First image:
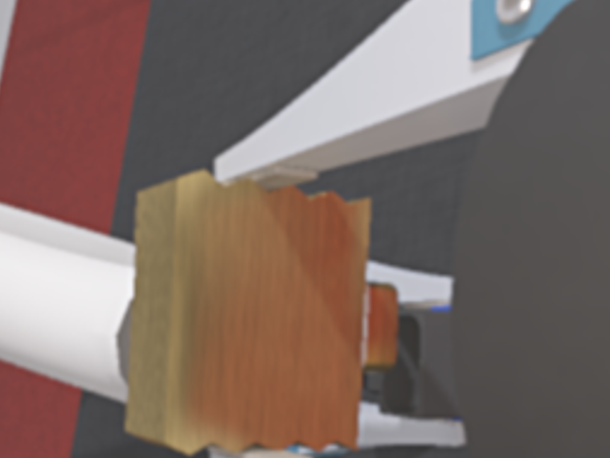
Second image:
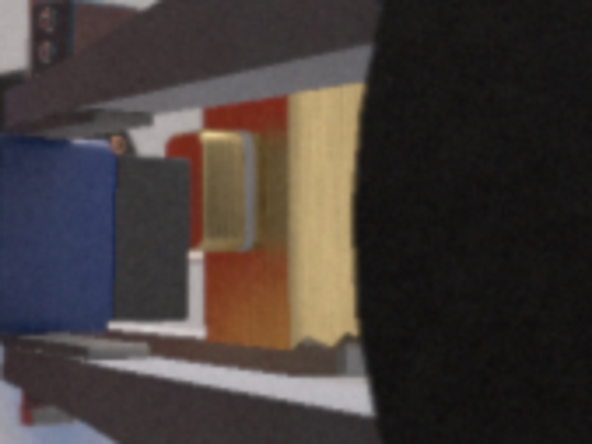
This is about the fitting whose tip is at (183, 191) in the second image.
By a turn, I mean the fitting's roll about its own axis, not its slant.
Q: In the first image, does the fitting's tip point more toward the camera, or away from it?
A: away
